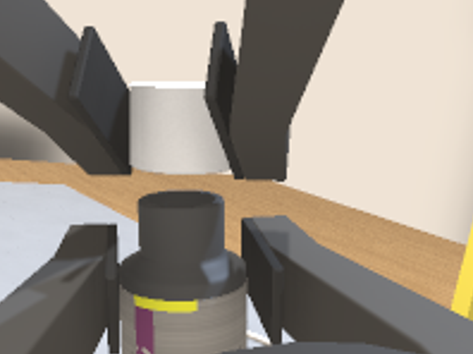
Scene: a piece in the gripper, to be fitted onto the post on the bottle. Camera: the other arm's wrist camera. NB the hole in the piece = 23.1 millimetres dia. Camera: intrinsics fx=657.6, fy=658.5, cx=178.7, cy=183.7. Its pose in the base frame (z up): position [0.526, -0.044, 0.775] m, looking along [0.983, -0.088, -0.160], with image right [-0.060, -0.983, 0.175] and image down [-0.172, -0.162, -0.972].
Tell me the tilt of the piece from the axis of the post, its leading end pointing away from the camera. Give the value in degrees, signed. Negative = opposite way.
0

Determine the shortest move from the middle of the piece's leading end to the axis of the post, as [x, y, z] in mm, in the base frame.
[1.7, 0.7, -0.1]

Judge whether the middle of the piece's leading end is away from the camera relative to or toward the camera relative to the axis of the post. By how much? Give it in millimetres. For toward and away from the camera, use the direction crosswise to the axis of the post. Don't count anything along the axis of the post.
Can't tell exactly from this view: probably between 6.0 mm toward and 6.0 mm away. I'd look again from closer, or from another side.

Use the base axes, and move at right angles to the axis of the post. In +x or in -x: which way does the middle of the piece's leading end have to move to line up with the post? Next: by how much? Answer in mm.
Can't tell exactly from this view: probably between 2.0 mm -x and 9.0 mm +x. I'd look again from closer, or from another side.

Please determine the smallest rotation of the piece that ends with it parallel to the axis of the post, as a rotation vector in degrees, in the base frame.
[-2, 0, 0]

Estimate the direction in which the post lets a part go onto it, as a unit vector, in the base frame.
[0.03, -0.20, -0.98]

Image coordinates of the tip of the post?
(180, 198)

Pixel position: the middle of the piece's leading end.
(183, 164)

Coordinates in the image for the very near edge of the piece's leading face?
(183, 174)

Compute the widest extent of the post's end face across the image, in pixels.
83

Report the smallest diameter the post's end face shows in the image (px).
19

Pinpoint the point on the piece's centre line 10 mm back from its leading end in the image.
(183, 124)

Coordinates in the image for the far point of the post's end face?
(180, 189)

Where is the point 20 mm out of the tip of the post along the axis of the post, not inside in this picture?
(179, 119)

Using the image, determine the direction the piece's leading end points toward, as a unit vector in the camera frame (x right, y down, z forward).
[-0.01, 0.98, 0.20]

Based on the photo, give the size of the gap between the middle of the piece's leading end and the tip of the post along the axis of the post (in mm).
8.9

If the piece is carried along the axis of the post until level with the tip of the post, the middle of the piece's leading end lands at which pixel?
(184, 199)
